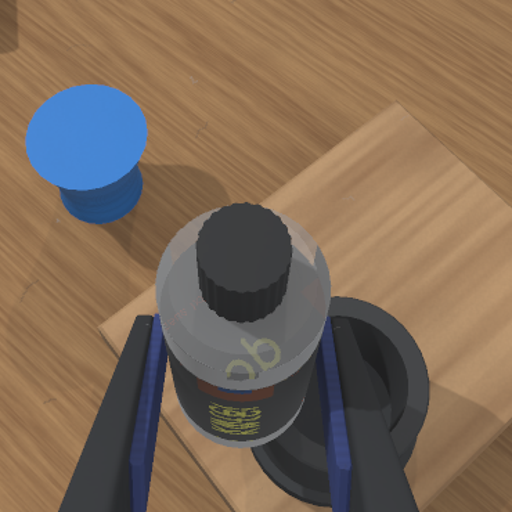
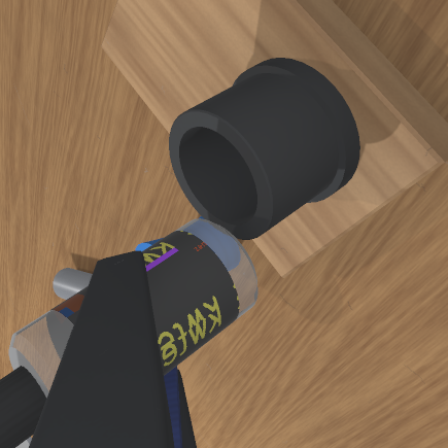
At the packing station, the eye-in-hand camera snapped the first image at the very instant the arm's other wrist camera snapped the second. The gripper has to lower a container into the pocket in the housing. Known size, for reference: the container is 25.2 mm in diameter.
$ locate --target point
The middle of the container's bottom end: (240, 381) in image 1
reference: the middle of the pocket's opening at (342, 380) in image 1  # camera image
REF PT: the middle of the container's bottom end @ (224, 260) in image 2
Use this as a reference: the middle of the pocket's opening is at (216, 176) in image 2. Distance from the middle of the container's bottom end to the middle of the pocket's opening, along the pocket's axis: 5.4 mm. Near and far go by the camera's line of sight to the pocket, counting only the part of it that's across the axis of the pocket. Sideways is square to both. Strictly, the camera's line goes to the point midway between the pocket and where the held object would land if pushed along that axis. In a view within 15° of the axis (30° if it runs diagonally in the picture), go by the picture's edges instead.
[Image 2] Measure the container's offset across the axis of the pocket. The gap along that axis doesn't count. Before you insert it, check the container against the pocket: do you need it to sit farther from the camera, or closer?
Closer

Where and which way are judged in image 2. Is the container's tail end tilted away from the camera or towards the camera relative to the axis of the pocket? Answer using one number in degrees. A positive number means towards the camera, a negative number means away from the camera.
-0.2
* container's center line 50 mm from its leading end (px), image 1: (243, 291)
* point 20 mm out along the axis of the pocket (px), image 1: (353, 351)
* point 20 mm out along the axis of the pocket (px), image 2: (153, 215)
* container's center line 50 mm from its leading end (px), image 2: (55, 379)
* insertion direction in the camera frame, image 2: [0.77, -0.41, 0.50]
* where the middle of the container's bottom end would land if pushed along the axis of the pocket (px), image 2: (240, 249)
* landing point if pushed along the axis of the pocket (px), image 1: (240, 388)

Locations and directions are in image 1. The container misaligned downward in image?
Yes

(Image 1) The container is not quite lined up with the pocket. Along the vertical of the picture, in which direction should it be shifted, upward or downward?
Upward
